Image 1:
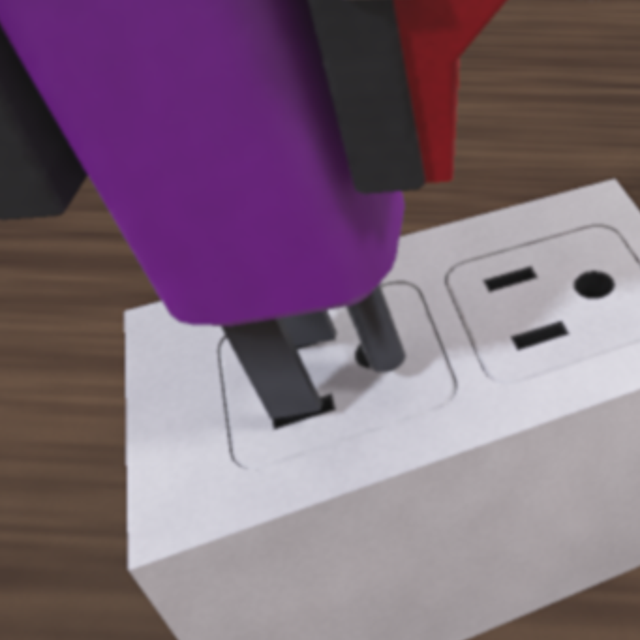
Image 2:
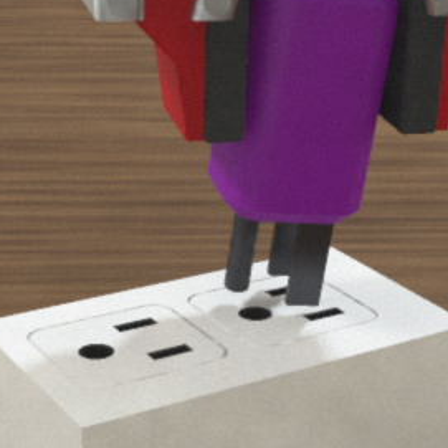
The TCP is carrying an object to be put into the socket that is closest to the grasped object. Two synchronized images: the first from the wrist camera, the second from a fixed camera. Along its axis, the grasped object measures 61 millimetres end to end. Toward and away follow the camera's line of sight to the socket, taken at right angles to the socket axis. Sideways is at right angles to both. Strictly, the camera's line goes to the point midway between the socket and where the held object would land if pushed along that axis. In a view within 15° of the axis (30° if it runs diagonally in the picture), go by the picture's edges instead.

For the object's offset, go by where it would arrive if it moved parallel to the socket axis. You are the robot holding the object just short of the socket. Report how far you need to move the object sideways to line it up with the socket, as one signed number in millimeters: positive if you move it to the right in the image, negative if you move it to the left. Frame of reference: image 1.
-1.1 mm

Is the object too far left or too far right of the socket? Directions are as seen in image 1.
right

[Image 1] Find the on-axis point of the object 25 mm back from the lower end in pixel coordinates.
(278, 216)

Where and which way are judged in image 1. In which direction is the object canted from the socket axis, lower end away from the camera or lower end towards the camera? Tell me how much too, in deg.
5° towards

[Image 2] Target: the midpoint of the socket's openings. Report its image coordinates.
(281, 307)

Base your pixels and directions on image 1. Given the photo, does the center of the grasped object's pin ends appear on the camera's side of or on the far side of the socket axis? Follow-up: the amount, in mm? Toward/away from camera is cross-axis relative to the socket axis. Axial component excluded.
3.8 mm to the camera's side

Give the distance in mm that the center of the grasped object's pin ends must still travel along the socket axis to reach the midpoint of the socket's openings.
2.5 mm

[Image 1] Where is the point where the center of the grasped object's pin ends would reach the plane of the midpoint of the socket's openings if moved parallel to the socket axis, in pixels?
(348, 381)

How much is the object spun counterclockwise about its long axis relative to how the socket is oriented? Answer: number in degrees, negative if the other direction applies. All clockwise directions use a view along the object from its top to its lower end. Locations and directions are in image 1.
-18

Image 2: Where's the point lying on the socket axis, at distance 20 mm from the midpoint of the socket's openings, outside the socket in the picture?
(285, 206)

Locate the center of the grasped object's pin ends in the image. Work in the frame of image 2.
(265, 289)

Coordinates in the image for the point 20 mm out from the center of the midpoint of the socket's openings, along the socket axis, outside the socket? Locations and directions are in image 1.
(299, 254)

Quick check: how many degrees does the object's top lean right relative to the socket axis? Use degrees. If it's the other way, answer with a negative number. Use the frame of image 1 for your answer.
-5

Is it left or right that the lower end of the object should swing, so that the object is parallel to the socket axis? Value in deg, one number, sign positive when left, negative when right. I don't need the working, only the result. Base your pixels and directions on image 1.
5

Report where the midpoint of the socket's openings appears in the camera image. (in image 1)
(334, 364)

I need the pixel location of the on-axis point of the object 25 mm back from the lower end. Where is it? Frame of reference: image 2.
(287, 165)

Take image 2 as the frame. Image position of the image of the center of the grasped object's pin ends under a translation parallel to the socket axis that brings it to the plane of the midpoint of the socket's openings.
(265, 301)

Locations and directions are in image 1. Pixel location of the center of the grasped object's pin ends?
(344, 369)

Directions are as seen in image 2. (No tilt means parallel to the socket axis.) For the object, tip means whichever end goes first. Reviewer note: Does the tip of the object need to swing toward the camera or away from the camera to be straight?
The tip needs to swing 2° toward the camera.

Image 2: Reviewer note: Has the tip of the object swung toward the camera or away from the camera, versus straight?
The tip has swung 2° away from the camera.

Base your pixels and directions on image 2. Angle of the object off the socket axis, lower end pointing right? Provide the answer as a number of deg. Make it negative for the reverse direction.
-7

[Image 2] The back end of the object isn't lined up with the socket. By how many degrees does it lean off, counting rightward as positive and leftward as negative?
+7°

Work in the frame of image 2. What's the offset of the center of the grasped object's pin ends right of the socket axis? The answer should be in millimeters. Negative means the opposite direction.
-3.1

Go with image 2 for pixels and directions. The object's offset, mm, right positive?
-3.1 mm
